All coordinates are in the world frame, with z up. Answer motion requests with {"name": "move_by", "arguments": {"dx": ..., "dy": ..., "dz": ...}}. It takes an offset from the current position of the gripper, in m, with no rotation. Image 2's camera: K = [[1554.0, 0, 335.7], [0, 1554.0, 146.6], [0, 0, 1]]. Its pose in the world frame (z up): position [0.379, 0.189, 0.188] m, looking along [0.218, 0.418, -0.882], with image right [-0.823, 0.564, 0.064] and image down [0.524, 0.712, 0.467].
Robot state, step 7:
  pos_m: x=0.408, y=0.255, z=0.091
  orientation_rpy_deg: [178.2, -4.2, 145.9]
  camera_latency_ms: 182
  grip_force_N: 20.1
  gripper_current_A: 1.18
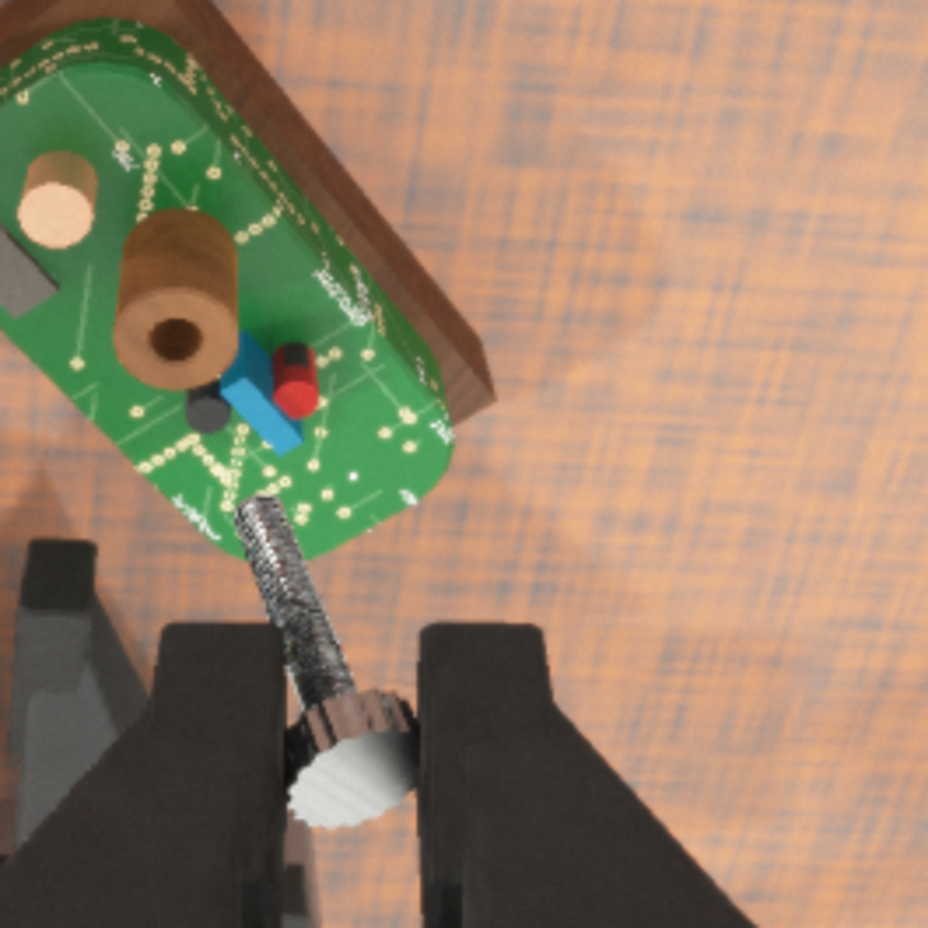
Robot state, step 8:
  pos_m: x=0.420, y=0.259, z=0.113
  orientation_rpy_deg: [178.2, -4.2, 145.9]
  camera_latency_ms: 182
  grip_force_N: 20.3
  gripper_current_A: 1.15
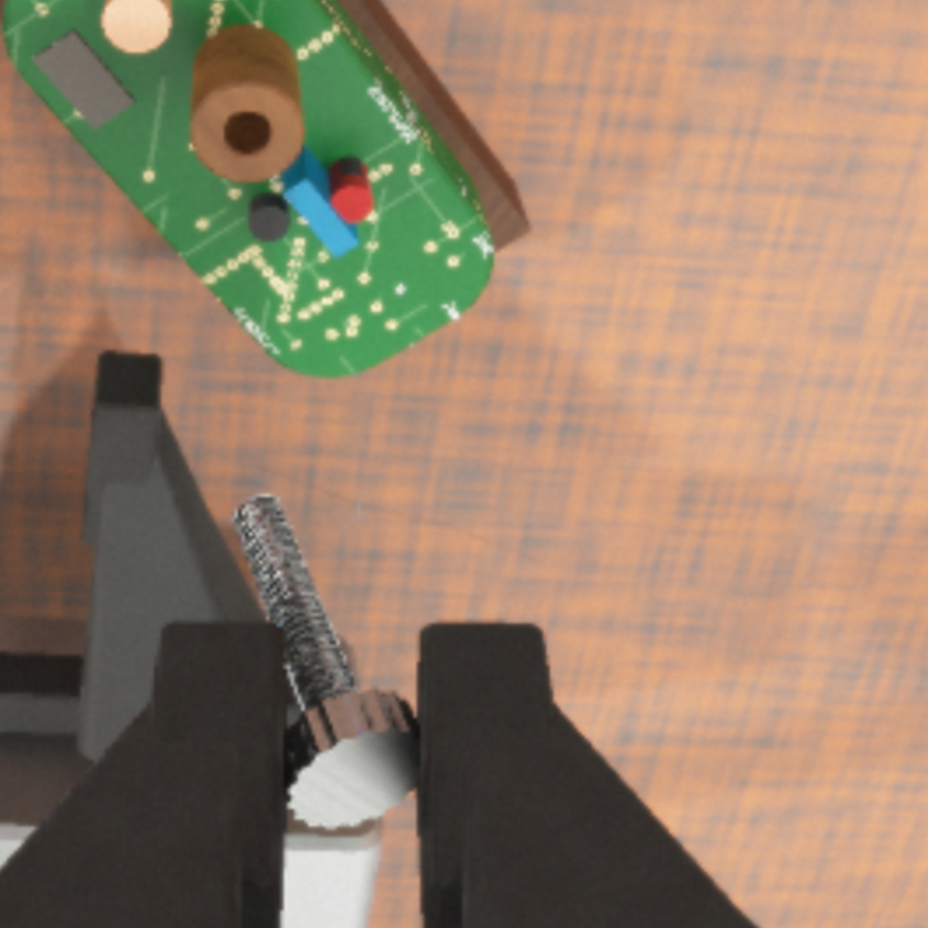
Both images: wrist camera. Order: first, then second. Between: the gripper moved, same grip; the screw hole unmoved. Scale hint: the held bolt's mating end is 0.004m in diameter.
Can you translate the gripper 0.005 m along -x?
{"name": "move_by", "arguments": {"dx": -0.005, "dy": 0.000, "dz": 0.000}}
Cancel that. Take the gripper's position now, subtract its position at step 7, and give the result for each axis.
x=0.012, y=0.004, z=0.022
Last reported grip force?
20.3 N
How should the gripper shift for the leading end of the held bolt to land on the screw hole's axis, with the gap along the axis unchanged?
{"name": "move_by", "arguments": {"dx": -0.002, "dy": -0.002, "dz": 0.000}}
